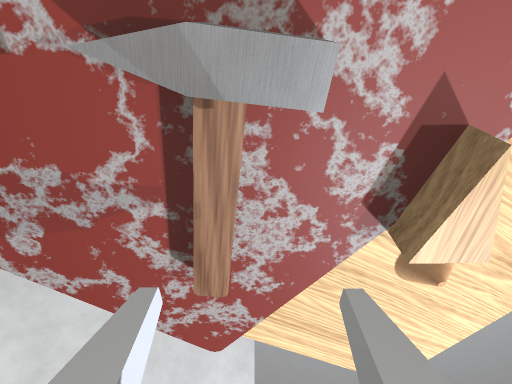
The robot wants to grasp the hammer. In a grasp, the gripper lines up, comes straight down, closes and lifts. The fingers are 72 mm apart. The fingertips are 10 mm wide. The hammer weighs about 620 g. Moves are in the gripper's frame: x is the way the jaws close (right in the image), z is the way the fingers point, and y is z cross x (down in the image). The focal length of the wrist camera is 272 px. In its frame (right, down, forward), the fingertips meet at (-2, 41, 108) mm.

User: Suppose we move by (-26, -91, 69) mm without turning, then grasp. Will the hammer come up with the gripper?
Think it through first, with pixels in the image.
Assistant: Open fingertips: (110, 21) and (276, 25)
Their height above the table: 17 mm
Way in: a finger hits the hammer at (278, 34).
Answer: No
